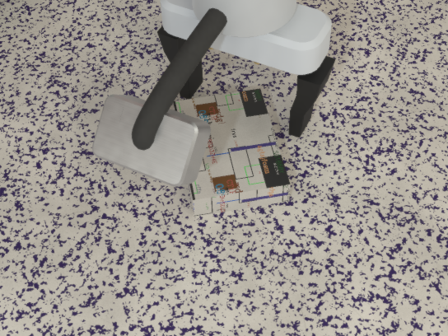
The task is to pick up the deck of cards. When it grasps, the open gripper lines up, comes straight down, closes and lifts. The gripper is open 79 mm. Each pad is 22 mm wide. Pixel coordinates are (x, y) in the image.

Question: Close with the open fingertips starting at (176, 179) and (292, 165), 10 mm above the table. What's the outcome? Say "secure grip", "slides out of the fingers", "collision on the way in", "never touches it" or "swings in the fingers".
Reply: secure grip
